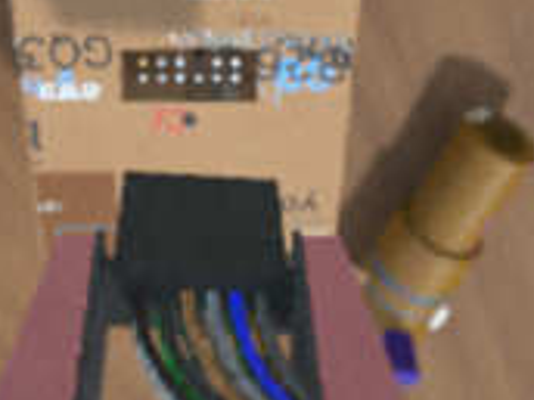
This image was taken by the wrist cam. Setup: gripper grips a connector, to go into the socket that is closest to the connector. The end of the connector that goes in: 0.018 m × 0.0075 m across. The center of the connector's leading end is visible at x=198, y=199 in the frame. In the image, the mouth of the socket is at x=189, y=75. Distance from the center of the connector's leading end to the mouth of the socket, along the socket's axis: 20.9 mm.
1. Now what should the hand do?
Twist the connector 3.9° counterclockwise, as seen from its rear end. Shift the connector 1 mm left and 5 mm to the near side. Then push it straight in.
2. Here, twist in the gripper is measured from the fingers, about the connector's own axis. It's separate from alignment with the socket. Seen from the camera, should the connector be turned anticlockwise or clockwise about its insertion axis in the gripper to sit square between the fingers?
Anticlockwise
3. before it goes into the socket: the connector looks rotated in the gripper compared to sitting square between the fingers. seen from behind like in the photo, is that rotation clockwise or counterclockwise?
clockwise
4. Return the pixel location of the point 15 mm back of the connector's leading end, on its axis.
x=198, y=281
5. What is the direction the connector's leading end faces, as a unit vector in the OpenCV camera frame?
[0.00, -0.62, 0.78]
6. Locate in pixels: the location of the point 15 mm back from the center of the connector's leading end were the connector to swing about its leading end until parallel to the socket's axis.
x=198, y=282
